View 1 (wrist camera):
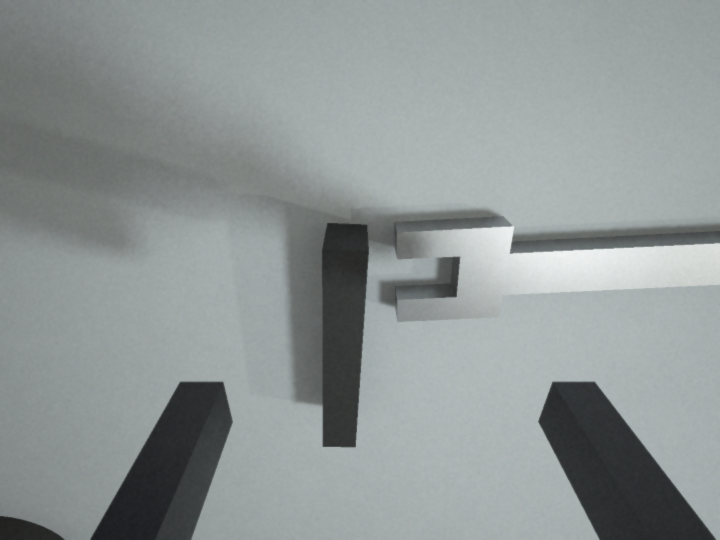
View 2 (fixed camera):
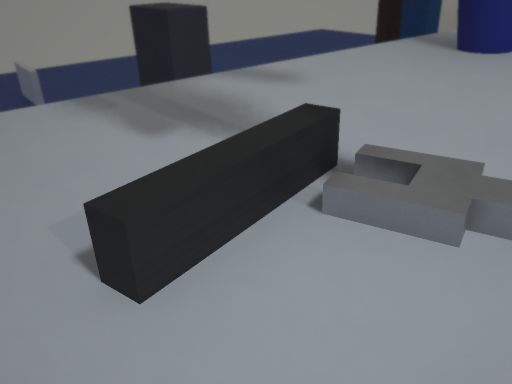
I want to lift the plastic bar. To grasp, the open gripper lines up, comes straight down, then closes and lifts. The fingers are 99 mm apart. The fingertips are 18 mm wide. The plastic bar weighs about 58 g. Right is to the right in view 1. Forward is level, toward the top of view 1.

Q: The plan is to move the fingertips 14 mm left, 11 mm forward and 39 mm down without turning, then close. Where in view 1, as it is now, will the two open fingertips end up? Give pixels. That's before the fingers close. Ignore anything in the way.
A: [221, 300] and [470, 301]

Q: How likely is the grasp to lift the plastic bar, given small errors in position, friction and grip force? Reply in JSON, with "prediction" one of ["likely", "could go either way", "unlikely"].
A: {"prediction": "unlikely"}
